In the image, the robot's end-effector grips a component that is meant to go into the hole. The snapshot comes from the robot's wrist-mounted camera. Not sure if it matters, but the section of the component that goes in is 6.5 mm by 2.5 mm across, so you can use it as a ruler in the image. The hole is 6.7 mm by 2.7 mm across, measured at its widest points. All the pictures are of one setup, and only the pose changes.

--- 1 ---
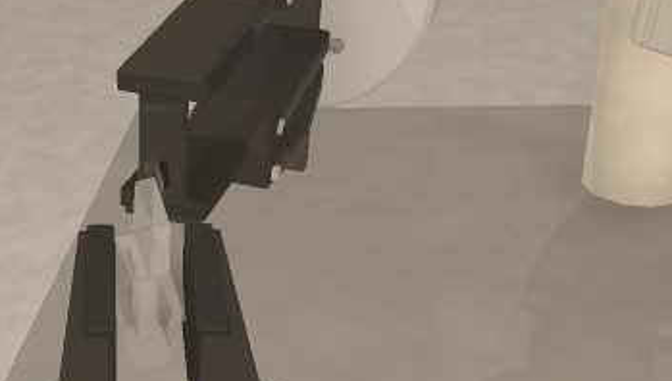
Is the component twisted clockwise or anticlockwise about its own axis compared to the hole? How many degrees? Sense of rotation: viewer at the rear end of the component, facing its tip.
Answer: 17° anticlockwise

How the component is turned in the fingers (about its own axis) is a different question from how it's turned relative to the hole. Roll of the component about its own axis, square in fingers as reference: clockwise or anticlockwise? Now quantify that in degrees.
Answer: 17° anticlockwise

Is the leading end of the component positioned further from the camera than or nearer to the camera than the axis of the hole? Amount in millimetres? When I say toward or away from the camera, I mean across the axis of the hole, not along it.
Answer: 6 mm nearer
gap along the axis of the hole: 10 mm

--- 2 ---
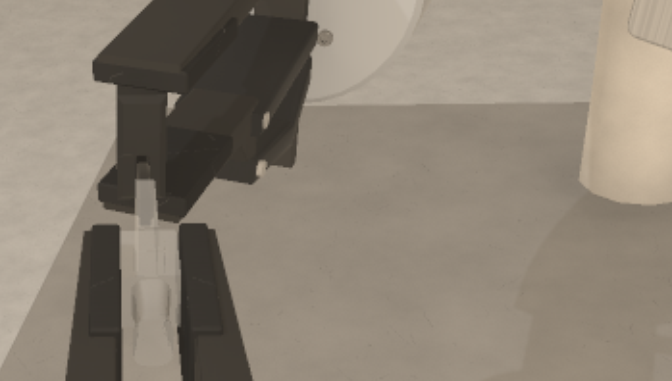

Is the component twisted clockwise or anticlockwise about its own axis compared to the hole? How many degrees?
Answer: 0°

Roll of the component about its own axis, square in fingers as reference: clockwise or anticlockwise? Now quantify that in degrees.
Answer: 0°

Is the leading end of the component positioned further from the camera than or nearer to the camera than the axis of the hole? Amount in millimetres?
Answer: 0 mm
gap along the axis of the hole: 3 mm

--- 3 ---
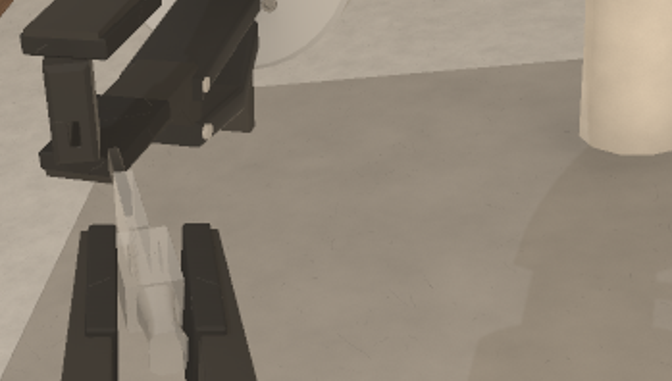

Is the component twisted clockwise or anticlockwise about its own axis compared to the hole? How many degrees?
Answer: 1° clockwise

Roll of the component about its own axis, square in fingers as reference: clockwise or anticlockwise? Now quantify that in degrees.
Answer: 3° anticlockwise

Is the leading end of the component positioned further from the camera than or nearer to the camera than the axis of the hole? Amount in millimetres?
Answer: 4 mm nearer
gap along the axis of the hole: 21 mm

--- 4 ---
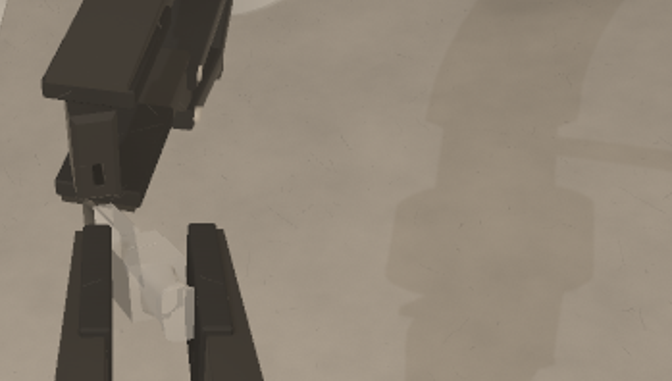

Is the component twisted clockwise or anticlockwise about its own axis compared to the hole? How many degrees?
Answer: 3° clockwise

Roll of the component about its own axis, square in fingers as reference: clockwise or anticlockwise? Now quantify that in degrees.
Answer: 4° anticlockwise

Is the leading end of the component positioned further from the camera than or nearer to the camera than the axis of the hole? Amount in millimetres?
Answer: 4 mm nearer
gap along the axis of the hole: 17 mm

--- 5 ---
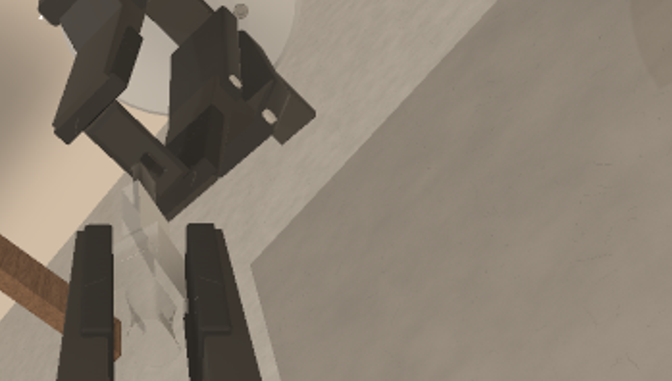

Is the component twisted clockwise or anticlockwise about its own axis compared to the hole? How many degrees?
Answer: 13° clockwise

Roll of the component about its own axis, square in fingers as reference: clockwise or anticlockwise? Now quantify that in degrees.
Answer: 32° anticlockwise

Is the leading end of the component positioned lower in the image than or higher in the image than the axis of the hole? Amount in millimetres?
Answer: 1 mm higher

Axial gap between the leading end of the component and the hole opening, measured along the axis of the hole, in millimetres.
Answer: Unclear when looking along the axis: about 9 to 36 mm. A side view would help.

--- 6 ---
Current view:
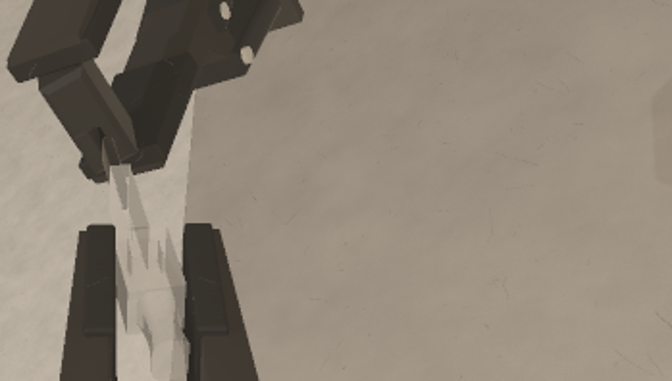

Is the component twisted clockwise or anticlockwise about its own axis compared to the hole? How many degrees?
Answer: 29° clockwise

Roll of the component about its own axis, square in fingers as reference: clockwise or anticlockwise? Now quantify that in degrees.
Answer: 1° clockwise

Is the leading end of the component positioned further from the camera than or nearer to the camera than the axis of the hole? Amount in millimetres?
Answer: 2 mm nearer
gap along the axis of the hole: 7 mm

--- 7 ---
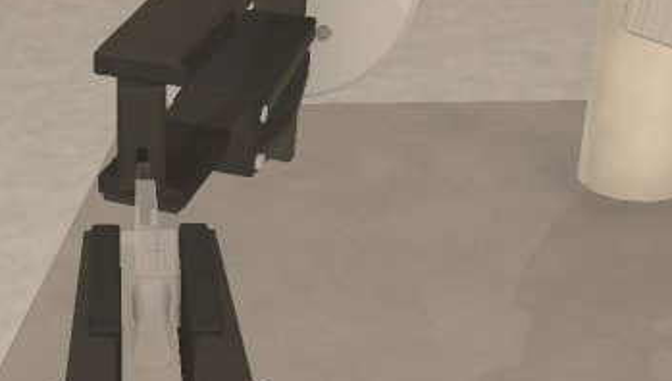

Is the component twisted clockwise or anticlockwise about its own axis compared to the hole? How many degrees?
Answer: 0°

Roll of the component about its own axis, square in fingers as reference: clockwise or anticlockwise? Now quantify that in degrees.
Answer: 0°

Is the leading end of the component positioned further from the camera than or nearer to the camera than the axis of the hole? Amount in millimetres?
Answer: 0 mm
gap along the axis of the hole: 7 mm

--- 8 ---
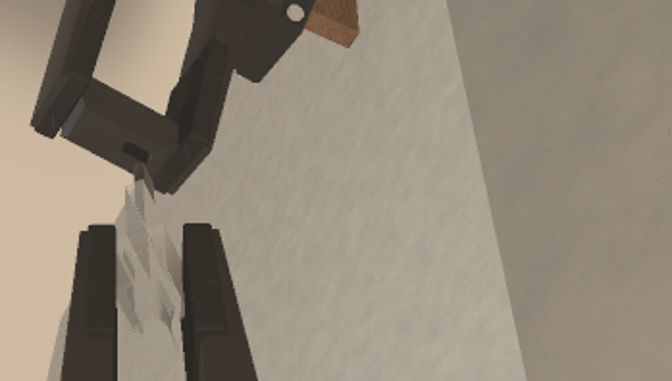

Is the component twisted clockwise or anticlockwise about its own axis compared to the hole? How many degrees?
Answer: 37° clockwise

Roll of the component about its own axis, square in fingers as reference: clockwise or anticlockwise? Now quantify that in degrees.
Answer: 23° anticlockwise

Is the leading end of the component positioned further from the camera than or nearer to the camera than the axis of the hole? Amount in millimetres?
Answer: 1 mm further
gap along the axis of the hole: 10 mm
